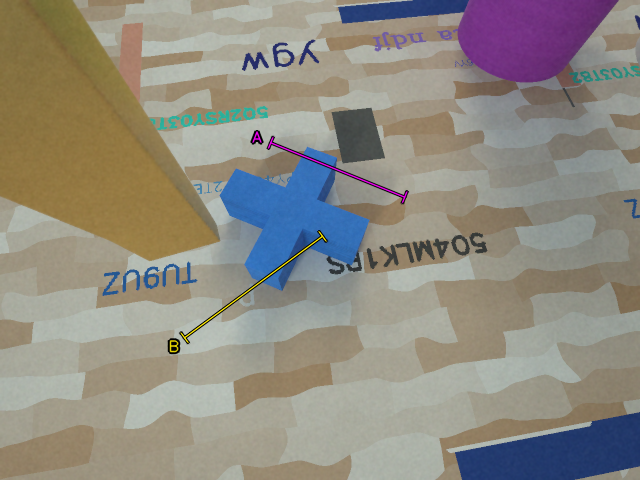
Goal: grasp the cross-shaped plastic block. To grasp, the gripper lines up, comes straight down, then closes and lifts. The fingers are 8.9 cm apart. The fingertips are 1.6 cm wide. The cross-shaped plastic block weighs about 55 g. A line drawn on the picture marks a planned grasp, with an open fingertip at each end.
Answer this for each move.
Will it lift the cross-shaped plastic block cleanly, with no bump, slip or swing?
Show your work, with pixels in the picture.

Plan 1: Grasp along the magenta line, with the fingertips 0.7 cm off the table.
Open fingertips: [270, 142] and [404, 197]
Way in: clear.
The fingers overlap it by 1.7 cm from their tips.
Width at the pads: 1.8 cm
Once gripped, the pads press on it head-on.
Weight: about 55 g
Center of mass: [294, 217], 3.7 cm horizontally from the middle of where it's gripped
The pads can hold that.
Answer: Yes.
